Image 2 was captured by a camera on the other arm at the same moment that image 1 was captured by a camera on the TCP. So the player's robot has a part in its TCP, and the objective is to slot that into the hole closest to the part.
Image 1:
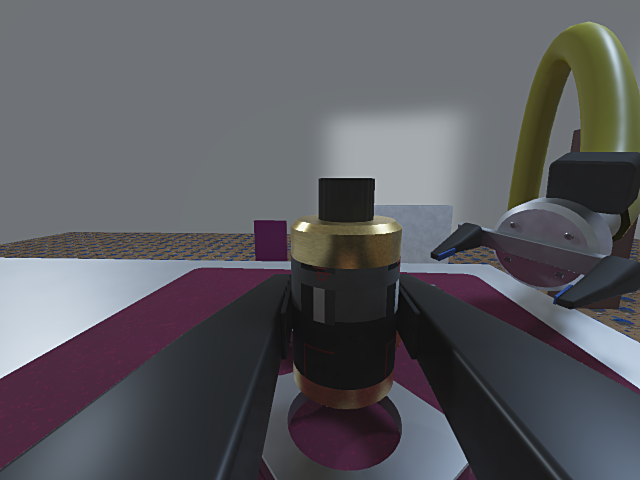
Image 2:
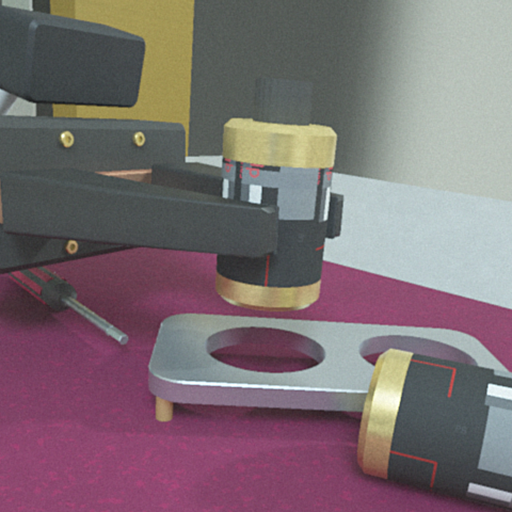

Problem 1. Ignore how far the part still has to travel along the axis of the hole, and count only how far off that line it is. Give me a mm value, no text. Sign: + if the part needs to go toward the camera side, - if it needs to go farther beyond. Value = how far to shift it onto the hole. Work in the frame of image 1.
-1.8
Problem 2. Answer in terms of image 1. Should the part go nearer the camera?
No
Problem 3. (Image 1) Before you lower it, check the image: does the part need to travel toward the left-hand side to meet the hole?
No
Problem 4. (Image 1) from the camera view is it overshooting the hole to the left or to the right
to the left
